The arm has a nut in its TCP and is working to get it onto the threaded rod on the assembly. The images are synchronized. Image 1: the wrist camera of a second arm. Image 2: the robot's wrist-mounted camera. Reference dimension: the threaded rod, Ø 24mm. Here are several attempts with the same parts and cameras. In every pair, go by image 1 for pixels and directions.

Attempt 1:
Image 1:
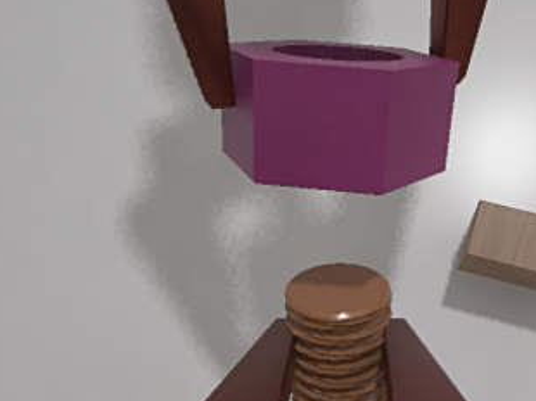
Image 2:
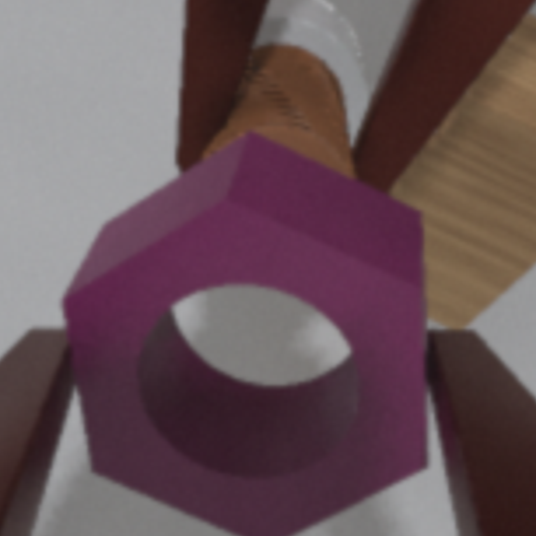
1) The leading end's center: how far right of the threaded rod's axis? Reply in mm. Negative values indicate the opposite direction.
0
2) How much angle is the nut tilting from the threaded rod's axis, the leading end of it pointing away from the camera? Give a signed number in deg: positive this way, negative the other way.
-5
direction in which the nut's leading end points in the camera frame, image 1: [-0.06, 0.90, 0.44]

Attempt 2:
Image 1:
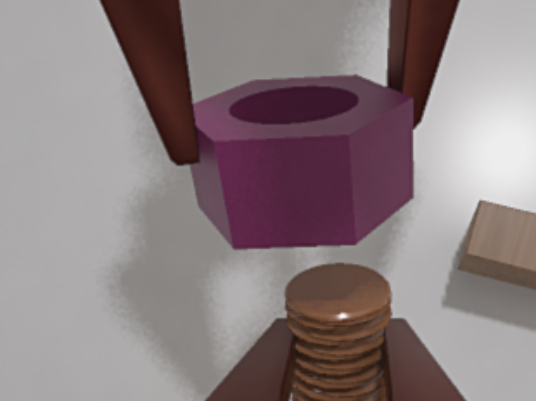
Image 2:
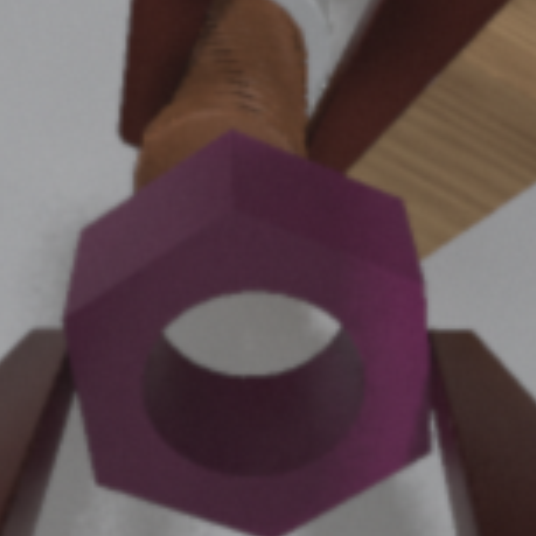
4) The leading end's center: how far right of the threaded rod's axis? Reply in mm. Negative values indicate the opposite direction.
-6
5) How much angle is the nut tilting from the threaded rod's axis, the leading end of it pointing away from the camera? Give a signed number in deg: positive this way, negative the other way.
1
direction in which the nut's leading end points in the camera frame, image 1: [0.06, 0.84, 0.54]

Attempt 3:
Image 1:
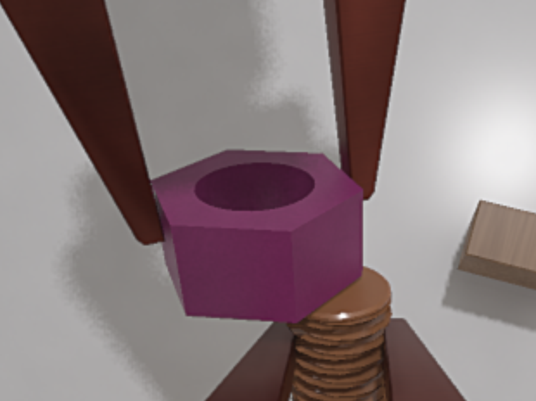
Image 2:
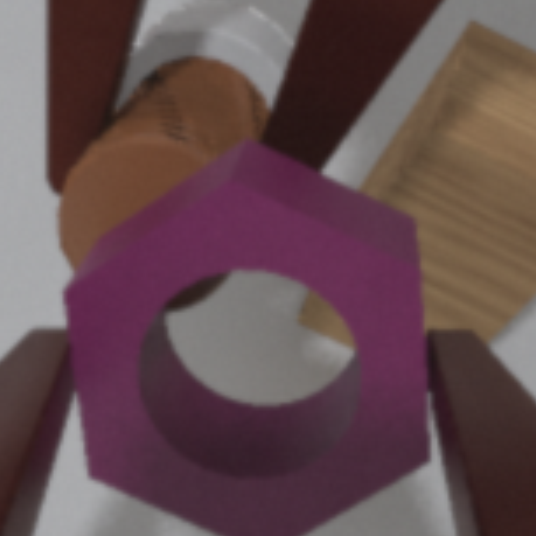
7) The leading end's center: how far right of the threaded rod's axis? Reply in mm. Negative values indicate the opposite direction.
-16
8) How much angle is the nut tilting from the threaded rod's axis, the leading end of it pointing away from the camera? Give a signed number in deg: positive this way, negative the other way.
2
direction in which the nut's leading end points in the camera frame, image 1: [0.00, 0.84, 0.55]

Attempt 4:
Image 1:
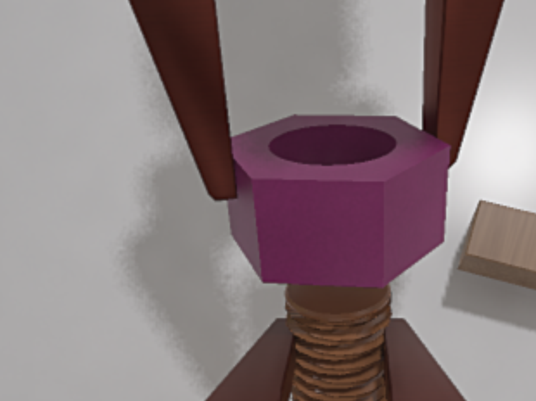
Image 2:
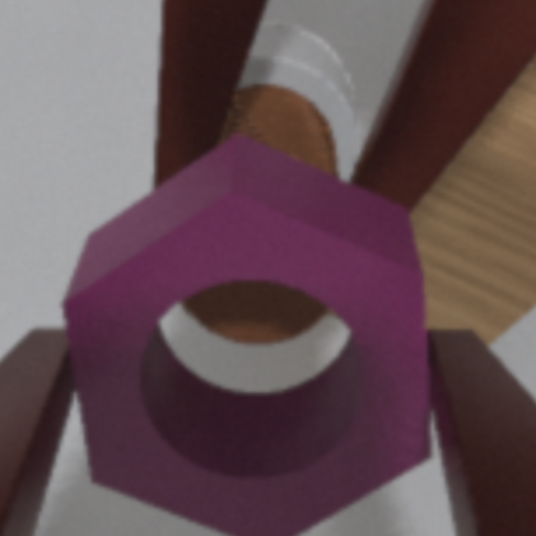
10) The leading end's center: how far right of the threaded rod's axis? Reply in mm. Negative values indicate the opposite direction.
0
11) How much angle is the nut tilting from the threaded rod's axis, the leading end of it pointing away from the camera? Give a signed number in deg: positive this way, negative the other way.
0
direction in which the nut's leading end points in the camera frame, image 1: [0.01, 0.86, 0.52]

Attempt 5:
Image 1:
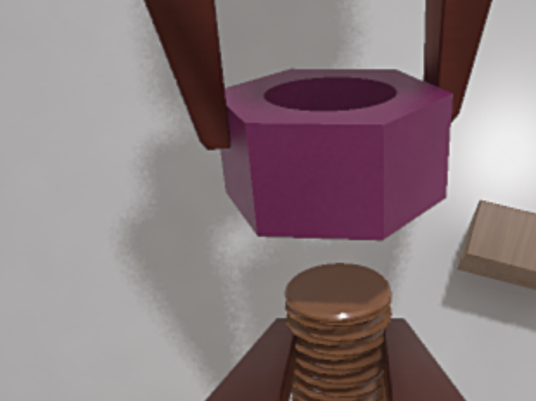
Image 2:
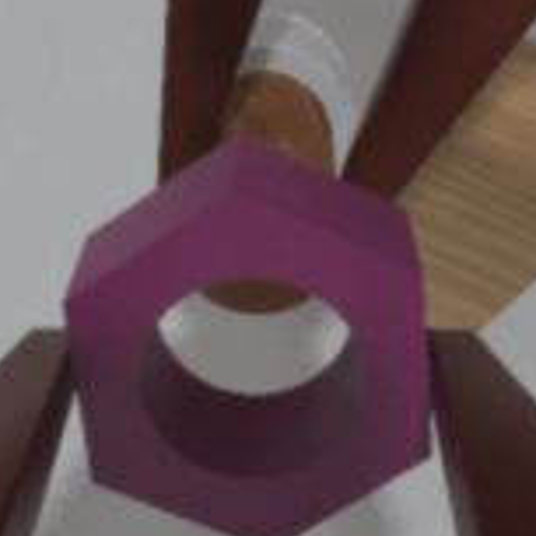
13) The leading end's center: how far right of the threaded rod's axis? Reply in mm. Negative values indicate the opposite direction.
0
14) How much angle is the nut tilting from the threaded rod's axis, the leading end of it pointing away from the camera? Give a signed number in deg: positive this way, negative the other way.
0
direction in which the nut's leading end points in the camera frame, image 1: [0.02, 0.85, 0.52]

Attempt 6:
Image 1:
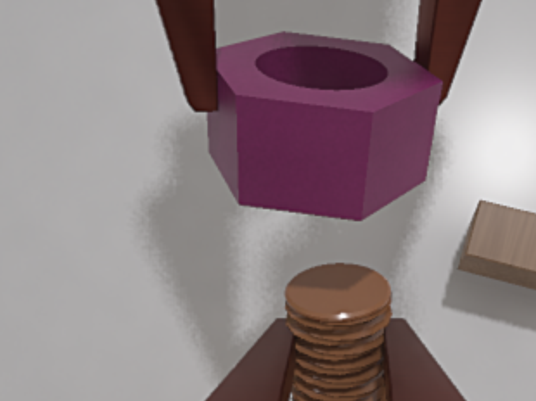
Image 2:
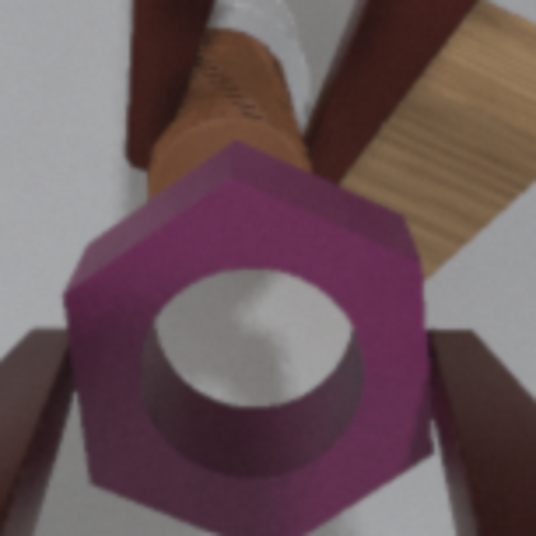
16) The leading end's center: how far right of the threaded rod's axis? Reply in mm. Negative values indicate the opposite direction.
-3
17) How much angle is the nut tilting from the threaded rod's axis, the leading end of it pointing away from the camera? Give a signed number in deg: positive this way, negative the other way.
6
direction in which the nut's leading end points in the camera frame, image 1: [-0.09, 0.80, 0.60]
